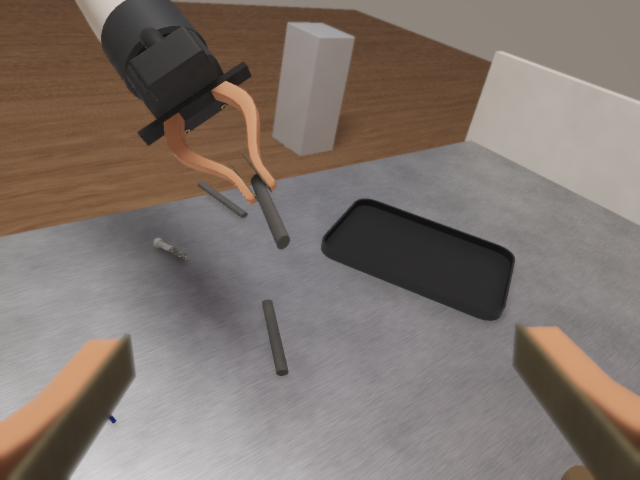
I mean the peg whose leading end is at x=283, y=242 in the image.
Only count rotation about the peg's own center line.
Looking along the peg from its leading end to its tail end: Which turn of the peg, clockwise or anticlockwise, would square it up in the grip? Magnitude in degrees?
Clockwise, 31 degrees
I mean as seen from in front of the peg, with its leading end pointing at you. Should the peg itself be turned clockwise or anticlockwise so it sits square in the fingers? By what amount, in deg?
Clockwise, 31 degrees
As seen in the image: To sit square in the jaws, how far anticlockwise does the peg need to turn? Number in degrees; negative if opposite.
-31
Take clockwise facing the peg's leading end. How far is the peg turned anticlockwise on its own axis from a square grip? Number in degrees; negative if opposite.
31
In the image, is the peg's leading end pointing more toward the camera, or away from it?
Toward
